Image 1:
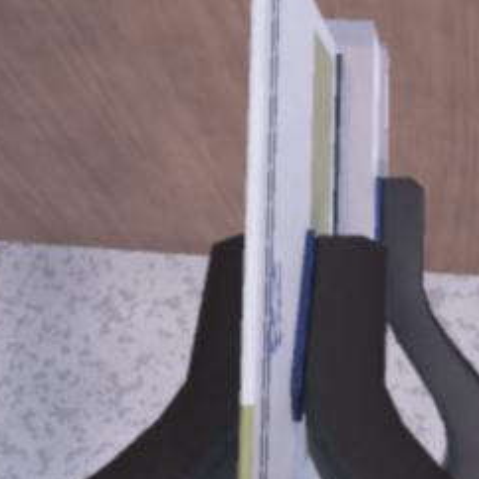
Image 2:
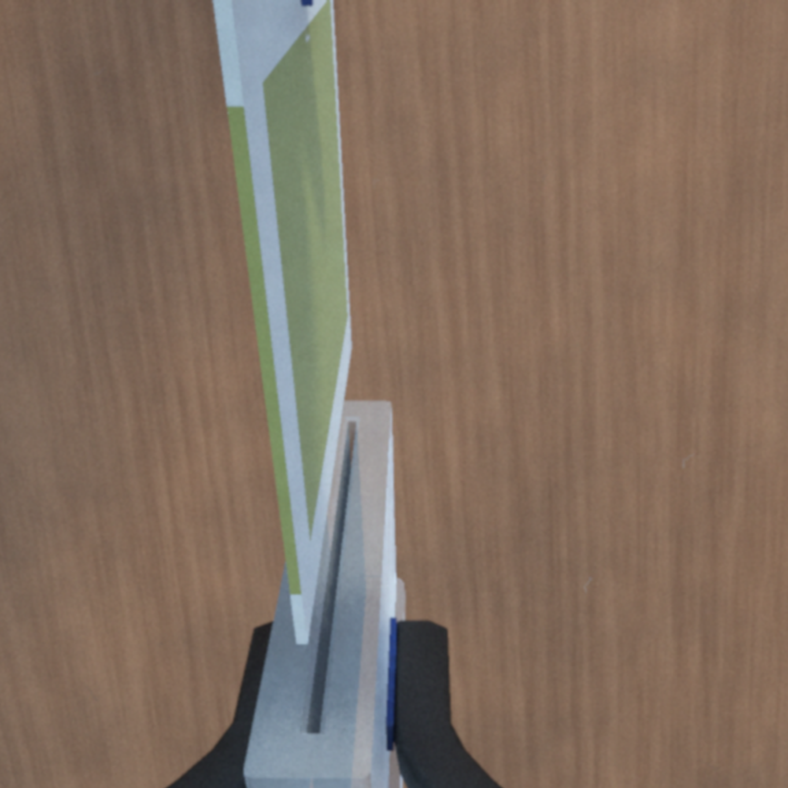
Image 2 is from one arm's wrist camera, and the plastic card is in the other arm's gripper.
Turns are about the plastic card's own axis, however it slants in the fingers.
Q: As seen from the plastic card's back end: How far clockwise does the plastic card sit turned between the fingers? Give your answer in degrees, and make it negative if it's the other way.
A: 0.0

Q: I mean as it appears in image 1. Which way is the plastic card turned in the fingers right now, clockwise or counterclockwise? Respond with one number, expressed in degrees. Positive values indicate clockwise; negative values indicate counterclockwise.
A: 0.0

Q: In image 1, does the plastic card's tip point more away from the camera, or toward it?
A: away
